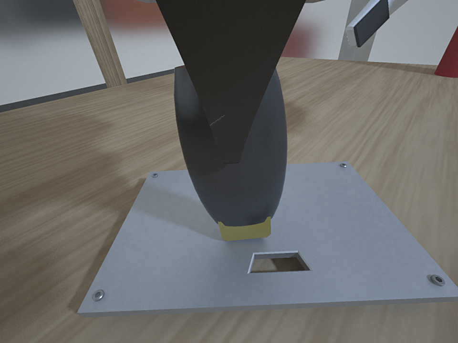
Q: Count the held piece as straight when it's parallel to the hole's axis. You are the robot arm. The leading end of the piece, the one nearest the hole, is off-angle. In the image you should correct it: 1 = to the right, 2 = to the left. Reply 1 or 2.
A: 2
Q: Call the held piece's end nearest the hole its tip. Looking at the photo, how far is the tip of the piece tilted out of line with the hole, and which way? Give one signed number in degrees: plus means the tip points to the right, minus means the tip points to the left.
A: 4°
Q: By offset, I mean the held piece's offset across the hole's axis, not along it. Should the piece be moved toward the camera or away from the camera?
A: toward the camera
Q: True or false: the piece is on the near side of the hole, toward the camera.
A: False
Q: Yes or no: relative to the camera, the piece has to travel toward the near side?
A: Yes
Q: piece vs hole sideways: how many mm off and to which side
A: 14.7 mm, left
